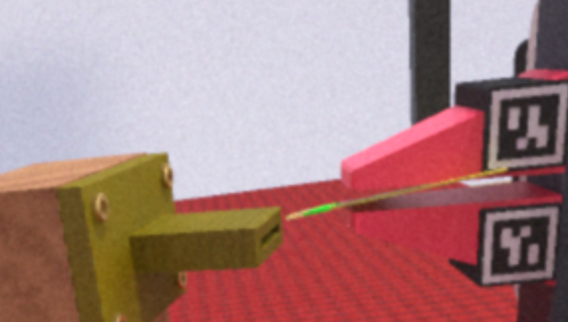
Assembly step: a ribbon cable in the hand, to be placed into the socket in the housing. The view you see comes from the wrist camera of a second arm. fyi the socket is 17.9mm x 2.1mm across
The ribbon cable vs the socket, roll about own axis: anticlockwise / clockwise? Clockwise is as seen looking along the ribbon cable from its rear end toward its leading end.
clockwise
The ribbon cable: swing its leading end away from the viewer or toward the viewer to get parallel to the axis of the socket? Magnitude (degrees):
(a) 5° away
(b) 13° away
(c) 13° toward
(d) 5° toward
d
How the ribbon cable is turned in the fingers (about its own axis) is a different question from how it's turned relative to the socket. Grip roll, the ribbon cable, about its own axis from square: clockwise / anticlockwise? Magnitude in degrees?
clockwise, 6°
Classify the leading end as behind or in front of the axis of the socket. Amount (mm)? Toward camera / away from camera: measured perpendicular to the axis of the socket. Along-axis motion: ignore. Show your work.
Leading end at [296, 214], socket at [270, 236]
Gap along the axis ≈ 6.5 mm
Pushed straight in, it lands at [269, 216]
Its miss has a component of 0.8 px toward the viewer
Scale that way ≈ 1.05 px/mm
Offset = 0.8 / 1.05 = 0.8 mm
Answer: in front, 0.8 mm
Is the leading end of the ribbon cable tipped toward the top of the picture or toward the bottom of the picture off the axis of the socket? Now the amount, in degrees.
down, 8°
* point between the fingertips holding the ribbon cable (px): [345, 196]
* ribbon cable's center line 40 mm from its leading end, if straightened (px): [479, 202]
